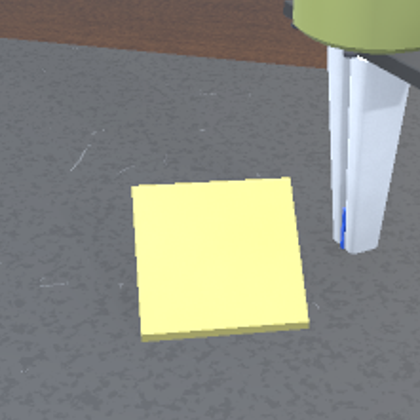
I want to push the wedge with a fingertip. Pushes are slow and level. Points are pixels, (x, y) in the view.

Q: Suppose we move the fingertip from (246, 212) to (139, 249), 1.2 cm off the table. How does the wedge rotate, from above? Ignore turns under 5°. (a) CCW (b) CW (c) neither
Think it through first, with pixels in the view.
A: In the view, it goes mostly left.
The center of mass is at (217, 260).
The push's line passes above the center of mass.
Pushing left, above the center of mass, turns it counterclockwise.
Answer: a
